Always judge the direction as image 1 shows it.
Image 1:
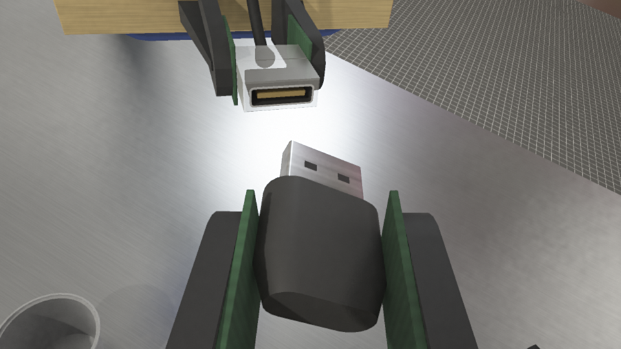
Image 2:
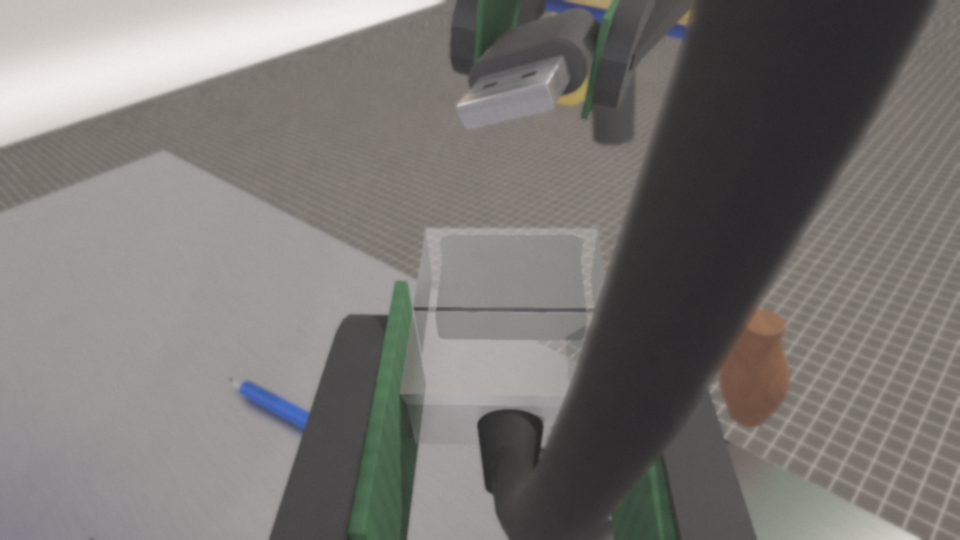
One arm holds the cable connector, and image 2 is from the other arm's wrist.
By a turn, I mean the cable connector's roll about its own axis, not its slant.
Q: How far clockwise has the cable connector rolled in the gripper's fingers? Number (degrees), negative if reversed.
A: +28
